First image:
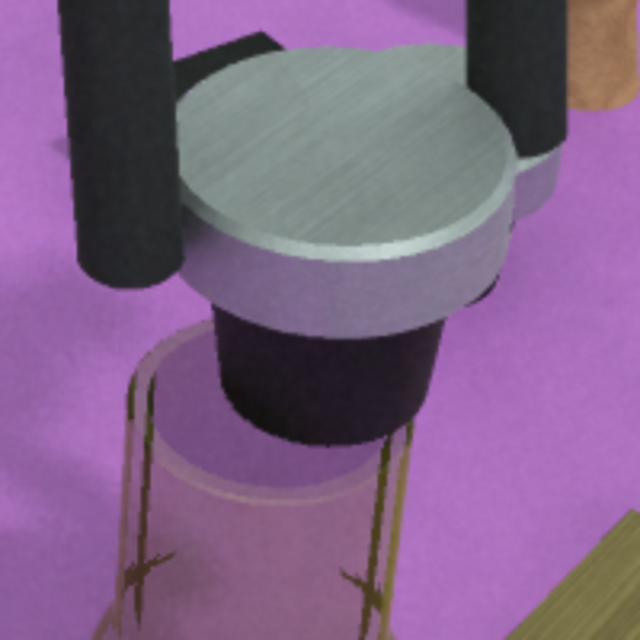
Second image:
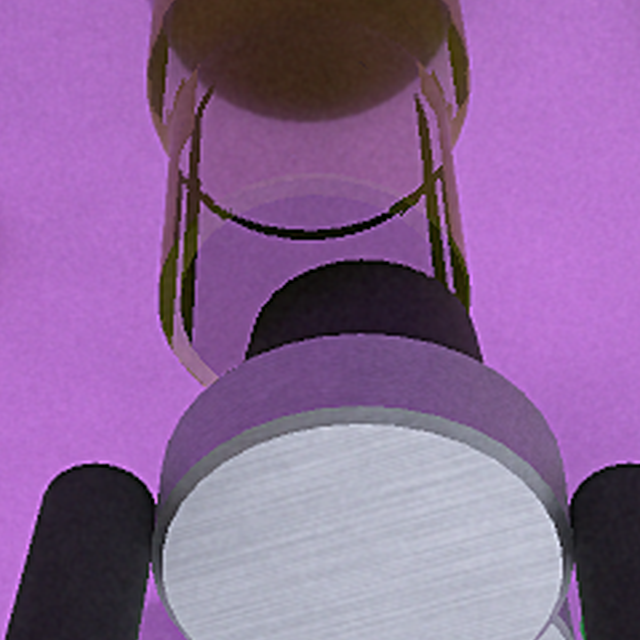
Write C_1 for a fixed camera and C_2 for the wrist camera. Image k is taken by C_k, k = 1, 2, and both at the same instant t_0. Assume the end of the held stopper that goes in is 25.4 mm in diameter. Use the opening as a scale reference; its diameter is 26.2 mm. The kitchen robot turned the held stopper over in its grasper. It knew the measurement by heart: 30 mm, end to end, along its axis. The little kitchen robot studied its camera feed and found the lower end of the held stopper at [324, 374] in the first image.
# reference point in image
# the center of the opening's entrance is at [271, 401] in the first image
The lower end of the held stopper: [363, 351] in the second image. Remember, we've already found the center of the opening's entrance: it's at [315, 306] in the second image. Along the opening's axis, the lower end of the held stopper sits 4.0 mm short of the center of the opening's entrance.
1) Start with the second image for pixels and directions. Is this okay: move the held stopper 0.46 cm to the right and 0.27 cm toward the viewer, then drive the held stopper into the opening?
Not yet. That move goes the wrong way. Tilt the held stopper's rear end 2 deg to the right, pivoting on its leading end. Shift the held stopper 0.46 cm to the left and 0.27 cm toward the viewer. Then guide it straight in.
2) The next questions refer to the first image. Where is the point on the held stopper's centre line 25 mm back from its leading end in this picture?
[335, 181]
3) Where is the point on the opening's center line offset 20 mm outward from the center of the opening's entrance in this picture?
[285, 248]
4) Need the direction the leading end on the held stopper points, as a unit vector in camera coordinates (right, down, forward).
[-0.04, 0.87, 0.48]
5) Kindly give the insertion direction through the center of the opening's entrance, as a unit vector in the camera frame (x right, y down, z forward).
[-0.08, 0.88, 0.47]
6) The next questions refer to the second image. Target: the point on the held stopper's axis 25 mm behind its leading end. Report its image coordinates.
[362, 533]
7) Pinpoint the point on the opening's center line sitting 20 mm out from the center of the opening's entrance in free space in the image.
[318, 443]
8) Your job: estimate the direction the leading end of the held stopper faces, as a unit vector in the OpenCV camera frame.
[0.00, -0.61, 0.79]
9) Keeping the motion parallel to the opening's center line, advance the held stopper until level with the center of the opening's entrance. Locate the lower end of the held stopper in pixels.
[362, 326]
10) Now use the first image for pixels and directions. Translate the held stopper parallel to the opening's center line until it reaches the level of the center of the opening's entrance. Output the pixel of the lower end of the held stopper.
[321, 404]
